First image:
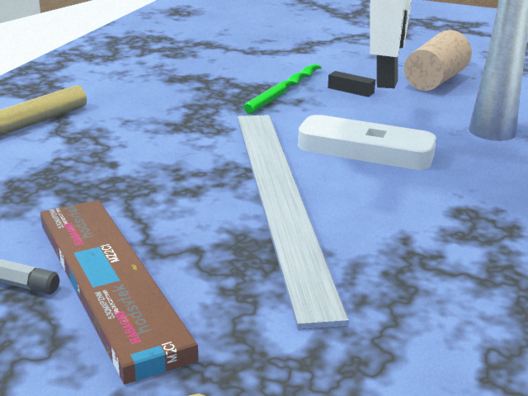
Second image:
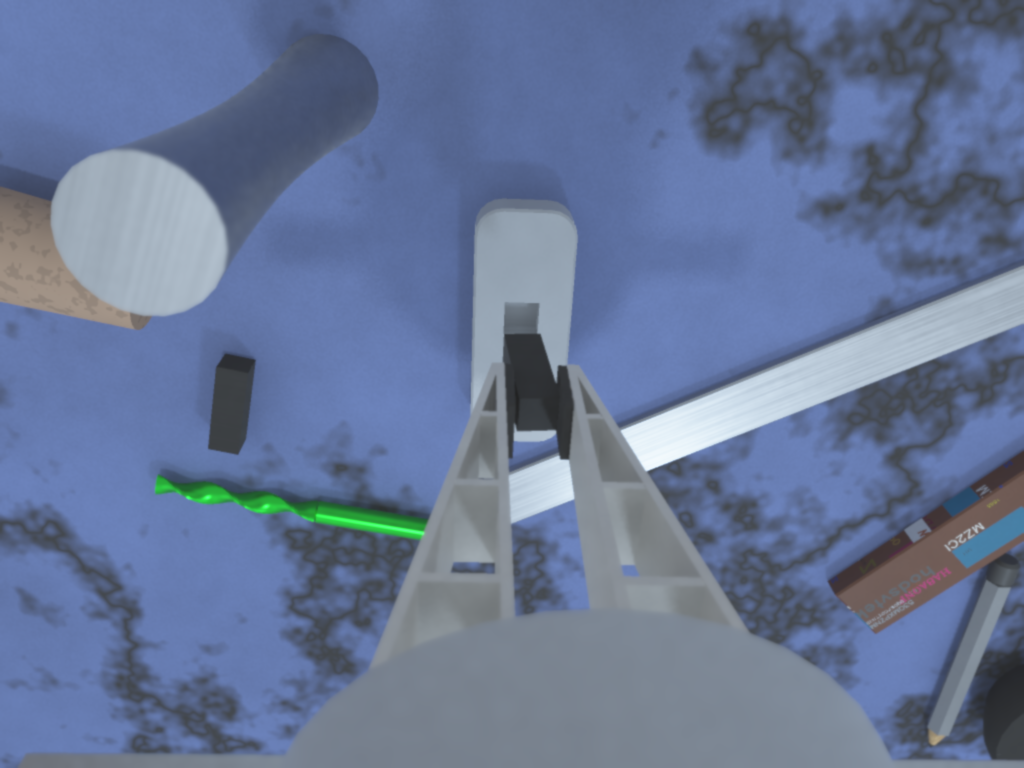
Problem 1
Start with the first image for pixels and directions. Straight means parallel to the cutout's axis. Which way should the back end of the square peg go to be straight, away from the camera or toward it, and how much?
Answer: Away from the camera, 5 degrees.
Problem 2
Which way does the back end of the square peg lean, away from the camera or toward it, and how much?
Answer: Toward the camera, 5 degrees.
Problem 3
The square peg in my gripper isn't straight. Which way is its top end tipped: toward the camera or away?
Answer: Toward the camera.
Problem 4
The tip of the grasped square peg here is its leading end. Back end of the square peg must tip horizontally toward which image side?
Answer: Right
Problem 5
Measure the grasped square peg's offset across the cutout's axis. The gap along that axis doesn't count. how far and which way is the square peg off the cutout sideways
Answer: 2.9 mm right
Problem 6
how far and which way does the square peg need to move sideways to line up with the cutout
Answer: 2.9 mm left
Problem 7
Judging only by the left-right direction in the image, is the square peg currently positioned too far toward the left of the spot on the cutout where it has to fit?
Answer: No
